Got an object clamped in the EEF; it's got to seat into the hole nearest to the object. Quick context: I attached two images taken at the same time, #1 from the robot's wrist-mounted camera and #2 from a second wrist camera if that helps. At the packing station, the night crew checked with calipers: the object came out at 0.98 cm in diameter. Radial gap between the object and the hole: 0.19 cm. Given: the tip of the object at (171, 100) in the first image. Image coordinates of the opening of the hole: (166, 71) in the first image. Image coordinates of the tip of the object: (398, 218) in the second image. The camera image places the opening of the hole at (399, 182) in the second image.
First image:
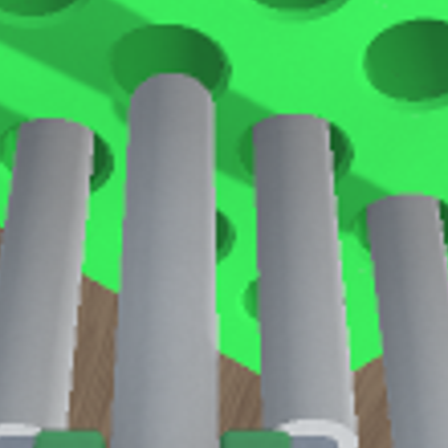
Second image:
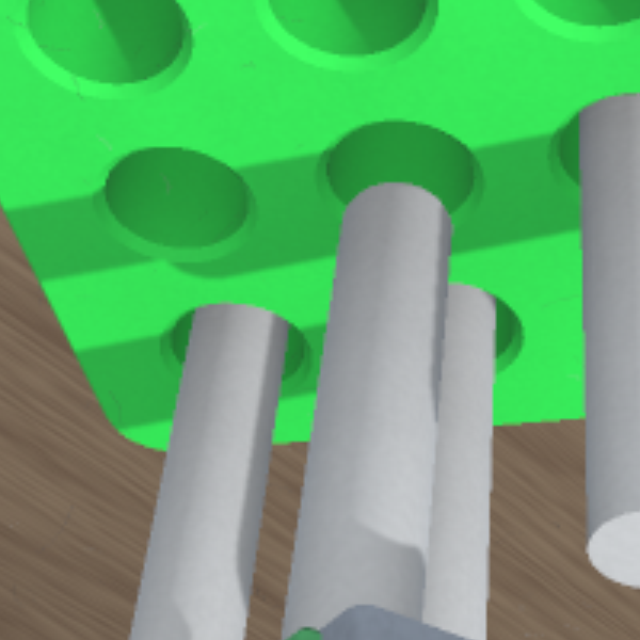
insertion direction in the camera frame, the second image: [0.05, -0.63, 0.77]
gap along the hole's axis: 5.2 mm
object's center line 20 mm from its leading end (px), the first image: (169, 232)
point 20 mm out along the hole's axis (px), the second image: (384, 354)
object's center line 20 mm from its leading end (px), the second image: (378, 395)
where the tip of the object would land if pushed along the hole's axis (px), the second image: (401, 176)
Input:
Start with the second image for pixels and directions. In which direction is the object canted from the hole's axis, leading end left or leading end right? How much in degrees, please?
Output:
right, 1°
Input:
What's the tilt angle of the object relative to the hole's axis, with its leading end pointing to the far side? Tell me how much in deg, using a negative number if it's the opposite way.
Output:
1
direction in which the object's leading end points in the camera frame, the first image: [-0.01, -0.59, 0.81]
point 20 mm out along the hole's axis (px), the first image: (161, 199)
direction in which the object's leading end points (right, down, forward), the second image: [0.07, -0.61, 0.79]
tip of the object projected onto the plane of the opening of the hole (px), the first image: (172, 70)
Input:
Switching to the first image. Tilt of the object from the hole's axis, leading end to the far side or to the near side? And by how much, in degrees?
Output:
far side, 1°
